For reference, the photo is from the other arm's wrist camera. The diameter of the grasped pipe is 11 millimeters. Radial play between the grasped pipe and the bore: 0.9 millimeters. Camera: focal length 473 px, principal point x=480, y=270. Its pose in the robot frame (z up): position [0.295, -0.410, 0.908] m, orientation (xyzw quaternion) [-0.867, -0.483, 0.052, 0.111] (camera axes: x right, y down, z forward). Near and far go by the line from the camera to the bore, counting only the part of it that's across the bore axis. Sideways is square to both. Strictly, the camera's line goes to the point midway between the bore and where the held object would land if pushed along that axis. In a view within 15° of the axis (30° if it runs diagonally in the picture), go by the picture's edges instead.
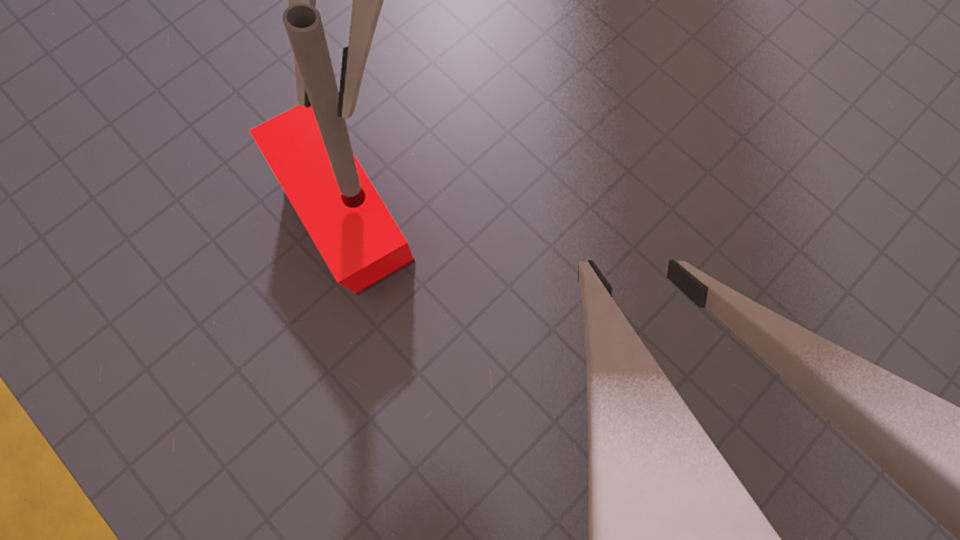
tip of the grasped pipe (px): x=349, y=187
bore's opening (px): x=353, y=196
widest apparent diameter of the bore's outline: 24 px
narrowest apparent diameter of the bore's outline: 23 px
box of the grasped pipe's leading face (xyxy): [338, 177, 360, 196]
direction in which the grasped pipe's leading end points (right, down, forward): [-0.12, 0.32, 0.94]
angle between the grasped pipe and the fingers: 38°
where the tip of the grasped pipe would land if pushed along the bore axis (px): x=354, y=193
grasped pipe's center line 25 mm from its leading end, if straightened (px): x=338, y=168
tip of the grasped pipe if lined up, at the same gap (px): x=349, y=189
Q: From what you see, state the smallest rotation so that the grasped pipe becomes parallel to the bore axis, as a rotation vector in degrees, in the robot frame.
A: [7, 6, -1]
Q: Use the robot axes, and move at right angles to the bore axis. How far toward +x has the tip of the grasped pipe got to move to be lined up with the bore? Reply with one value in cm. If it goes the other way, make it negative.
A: 0.11
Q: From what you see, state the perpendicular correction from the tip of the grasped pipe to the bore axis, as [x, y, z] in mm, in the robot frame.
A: [1.1, -1.1, -0.1]
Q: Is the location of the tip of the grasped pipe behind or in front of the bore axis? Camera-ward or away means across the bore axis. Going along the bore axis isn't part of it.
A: behind
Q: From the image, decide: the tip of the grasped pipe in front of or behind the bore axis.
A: behind
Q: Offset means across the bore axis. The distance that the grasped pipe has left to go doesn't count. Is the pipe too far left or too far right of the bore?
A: right
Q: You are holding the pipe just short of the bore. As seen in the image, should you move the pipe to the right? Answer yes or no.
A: No
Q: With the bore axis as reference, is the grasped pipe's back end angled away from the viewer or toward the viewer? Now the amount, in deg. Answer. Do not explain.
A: away, 6°
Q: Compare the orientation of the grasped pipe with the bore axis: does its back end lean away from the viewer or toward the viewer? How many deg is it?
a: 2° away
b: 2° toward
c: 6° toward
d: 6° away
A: d
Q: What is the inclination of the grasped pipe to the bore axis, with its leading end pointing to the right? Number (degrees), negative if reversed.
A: -8
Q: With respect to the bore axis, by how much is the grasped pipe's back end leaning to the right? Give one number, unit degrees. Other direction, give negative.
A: 8
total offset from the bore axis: 0.15 cm
